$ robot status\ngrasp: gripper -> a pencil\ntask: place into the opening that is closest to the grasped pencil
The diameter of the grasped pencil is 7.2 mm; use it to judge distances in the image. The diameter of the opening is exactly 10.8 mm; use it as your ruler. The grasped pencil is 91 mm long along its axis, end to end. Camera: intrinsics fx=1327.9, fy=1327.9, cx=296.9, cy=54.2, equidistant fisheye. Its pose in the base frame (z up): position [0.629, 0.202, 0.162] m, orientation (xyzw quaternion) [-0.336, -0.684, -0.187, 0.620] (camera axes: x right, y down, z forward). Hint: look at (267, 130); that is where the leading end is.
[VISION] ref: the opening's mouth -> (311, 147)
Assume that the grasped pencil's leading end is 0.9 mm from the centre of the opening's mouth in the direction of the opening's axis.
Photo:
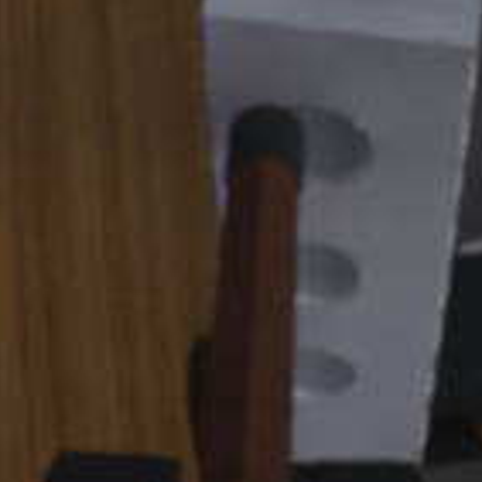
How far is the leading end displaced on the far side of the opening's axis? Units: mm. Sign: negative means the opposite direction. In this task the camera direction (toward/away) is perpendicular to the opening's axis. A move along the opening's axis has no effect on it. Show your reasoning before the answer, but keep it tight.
Leading end at (267, 130), opening at (311, 147)
Gap along the axis ≈ 0.9 mm
Pushed straight in, it lands at (269, 123)
Its miss has a component of 14.4 px to the near side
Scale that way ≈ 6.86 px/mm
Offset = 14.4 / 6.86 = 2.1 mm
Answer: -2.1
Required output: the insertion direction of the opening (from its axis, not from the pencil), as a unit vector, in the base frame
[-0.99, 0.01, 0.16]
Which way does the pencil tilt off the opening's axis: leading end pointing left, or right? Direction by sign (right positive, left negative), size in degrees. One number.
-6
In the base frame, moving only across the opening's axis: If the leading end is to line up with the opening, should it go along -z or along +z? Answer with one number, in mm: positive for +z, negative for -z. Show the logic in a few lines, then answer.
Move right ≈ 4.5 mm, along [0.15, 0.37, 0.92]
Move to the far side ≈ 2.1 mm, along [-0.05, 0.93, -0.37]
z: 4.5 × 0.92 + 2.1 × -0.37 = 3.4 mm
Answer: 3.4
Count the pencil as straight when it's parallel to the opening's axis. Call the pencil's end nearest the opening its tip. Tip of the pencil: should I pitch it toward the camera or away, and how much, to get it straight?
Toward, 16°
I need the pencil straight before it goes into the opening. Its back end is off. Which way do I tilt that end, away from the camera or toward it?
Away from the camera.
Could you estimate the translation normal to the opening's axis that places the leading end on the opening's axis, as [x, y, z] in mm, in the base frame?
[0.6, 3.6, 3.3]
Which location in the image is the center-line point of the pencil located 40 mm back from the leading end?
(247, 446)
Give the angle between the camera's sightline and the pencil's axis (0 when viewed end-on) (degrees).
34°
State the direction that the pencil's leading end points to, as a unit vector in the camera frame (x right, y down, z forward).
[0.02, -0.51, 0.86]
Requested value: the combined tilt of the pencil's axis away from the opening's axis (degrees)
17°
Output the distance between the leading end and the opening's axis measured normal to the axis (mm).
4.9 mm
